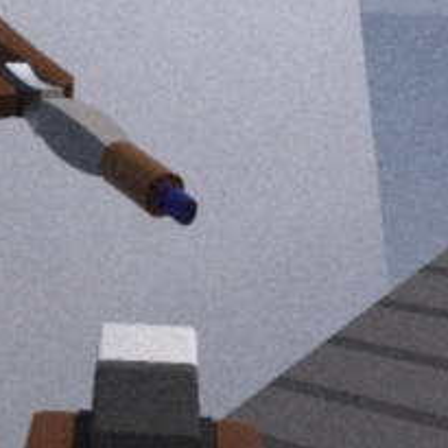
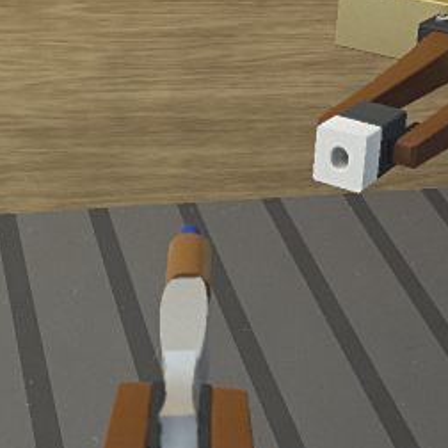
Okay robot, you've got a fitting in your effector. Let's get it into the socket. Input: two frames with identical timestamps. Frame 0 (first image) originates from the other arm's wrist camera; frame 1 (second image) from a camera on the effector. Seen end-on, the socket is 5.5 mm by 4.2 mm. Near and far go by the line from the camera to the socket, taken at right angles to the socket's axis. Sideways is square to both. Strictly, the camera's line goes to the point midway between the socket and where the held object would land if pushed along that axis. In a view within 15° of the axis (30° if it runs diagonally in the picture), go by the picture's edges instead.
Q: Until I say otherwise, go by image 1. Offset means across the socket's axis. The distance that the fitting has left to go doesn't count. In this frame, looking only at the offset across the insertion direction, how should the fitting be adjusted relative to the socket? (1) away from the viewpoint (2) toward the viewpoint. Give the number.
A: 2
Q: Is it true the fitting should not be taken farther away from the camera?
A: Yes
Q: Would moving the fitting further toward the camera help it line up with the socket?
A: Yes
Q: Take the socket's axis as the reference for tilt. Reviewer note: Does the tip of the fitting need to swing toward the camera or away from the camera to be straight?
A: The tip needs to swing 3° toward the camera.
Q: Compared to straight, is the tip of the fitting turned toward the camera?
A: No
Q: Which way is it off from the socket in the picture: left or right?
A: Right
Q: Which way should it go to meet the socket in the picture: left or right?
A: Left
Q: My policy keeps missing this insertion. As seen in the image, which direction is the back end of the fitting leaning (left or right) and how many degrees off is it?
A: Left, 33 degrees
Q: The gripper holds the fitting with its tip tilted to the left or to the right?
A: The tip is tilted to the right.
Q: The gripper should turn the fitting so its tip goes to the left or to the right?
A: So the tip goes to the left.
